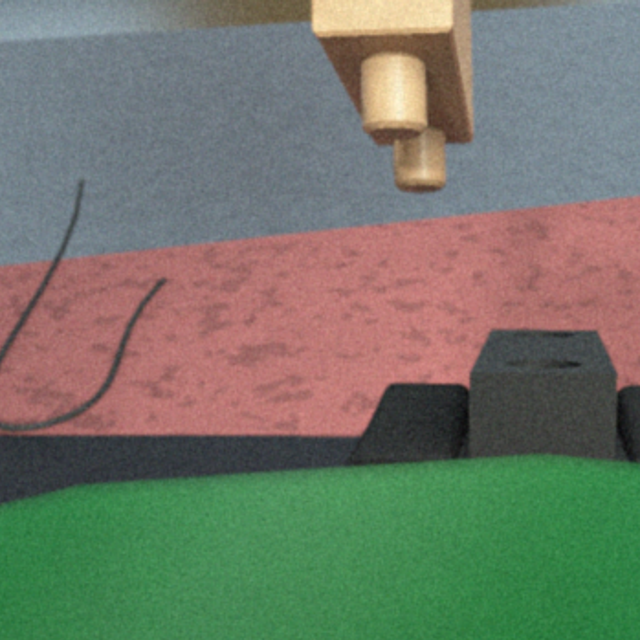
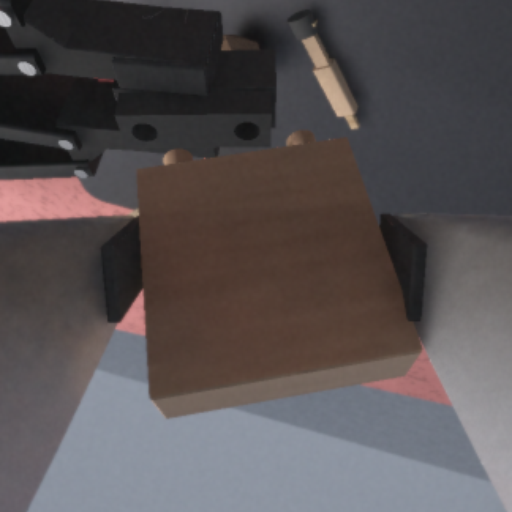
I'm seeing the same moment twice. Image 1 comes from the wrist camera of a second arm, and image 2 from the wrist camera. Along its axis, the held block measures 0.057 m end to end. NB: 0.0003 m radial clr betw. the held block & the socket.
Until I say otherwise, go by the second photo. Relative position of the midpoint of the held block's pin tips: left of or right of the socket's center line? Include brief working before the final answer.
Tip at [239, 147], socket at [195, 132]
Gap along the axis ≈ 19.8 mm
Pushed straight in, it lands at [240, 87]
Its miss has a component of 42.4 px right
Scale that way ≈ 3.76 px/mm
Offset = 42.4 / 3.76 = 11.3 mm
So: right

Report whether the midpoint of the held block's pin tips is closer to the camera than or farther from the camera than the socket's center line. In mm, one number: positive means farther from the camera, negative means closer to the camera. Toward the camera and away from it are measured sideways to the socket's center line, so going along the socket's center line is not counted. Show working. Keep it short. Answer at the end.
The second photo: tip at [239, 147], socket at [195, 132]
The first photo: tip at [408, 164], socket at [543, 347]
Let g be the gap along the axis, d the offset away from the second photo's camera, and s the offset to the right in the second photo
s ≈ 11.3 mm
In the second photo it looks 2.5 mm out along the axis: 0.74 g + 0.67 d - 0.03 s = 2.5
In the first photo it looks -16.2 mm across the axis (right is positive): 0.99 d + 0.12 s = -16.2
Solving: g = 19.9 mm, d = -17.7 mm
So: -17.7

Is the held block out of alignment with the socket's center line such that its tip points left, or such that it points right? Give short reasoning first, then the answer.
Tip at [239, 147]
50 mm back along its center line: [280, 348]
If it were straight, that would be at [235, 355]
The difference has a component of 43.4 px right
At about 5.42 px/mm, that's 43.4 / 5.42 = 8.0 mm
Its tail end leans asin(8.0 / 50) = 9° that way, so its tip points left
So: left

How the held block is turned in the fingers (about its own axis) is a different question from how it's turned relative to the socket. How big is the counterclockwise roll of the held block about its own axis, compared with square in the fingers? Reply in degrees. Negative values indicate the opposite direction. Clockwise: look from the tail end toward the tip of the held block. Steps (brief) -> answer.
Across its tip, its midline runs from [164, 159] to [313, 136]
Square in the fingers, that would run from [163, 157] to [313, 137]
So it's rolled about 1° counterclockwise
So: 1

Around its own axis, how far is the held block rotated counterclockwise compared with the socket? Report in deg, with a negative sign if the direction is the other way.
1

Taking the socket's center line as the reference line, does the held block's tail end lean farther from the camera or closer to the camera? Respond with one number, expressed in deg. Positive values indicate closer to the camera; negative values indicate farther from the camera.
3
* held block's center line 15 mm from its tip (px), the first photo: [405, 33]
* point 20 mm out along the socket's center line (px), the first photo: [547, 157]
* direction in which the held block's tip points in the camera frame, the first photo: [0.02, 1.00, 0.07]
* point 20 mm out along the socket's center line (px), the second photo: [191, 189]
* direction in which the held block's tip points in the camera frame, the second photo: [-0.17, -0.84, 0.52]
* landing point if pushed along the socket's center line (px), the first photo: [410, 334]
